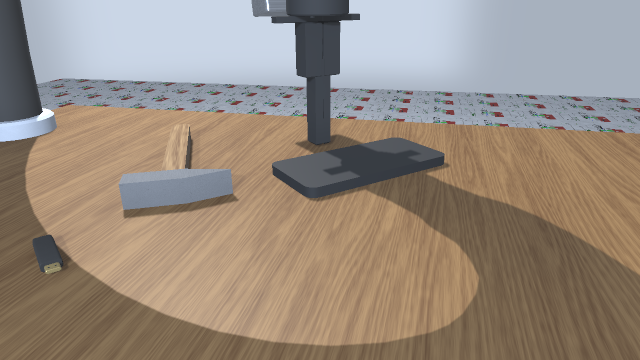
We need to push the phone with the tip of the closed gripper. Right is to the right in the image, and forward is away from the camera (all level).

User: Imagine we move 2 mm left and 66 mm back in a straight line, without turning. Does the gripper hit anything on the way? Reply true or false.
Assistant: true
